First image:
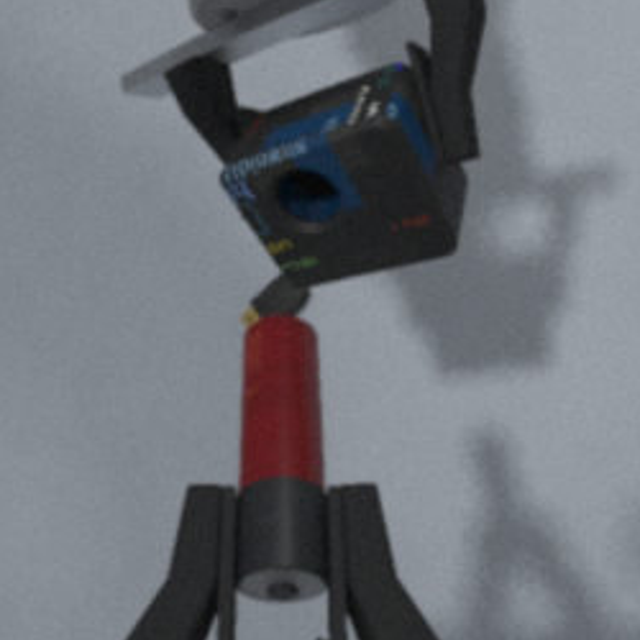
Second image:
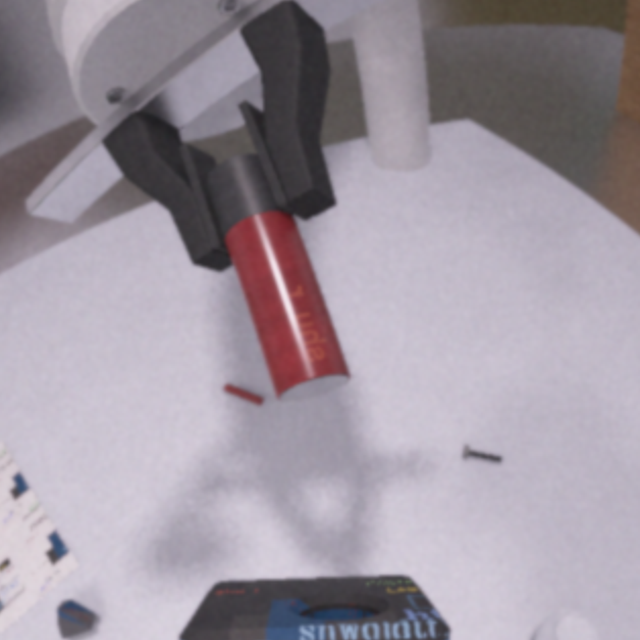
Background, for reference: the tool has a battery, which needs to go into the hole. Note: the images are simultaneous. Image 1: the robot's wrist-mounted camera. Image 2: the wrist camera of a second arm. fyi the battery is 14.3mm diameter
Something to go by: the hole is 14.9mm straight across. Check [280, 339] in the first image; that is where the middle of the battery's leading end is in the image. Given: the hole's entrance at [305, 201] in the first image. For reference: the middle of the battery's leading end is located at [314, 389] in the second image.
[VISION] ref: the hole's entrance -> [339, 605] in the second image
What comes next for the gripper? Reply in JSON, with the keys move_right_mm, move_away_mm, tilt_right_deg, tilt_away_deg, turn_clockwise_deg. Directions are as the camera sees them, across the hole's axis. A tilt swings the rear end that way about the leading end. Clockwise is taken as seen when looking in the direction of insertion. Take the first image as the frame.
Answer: {"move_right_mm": -6.1, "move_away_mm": -1.5, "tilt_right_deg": -16, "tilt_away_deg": 5, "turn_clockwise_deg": 0}
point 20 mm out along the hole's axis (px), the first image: [281, 258]
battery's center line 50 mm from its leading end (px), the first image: [282, 587]
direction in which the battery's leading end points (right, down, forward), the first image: [0.04, -0.80, 0.60]
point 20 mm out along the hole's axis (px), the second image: [336, 494]
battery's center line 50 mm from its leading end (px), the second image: [240, 173]
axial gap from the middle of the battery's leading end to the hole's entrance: 39 mm
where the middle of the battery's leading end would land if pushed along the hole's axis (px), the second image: [321, 598]
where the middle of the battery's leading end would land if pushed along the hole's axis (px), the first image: [329, 216]
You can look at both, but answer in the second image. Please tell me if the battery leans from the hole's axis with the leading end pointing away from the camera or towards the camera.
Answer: towards
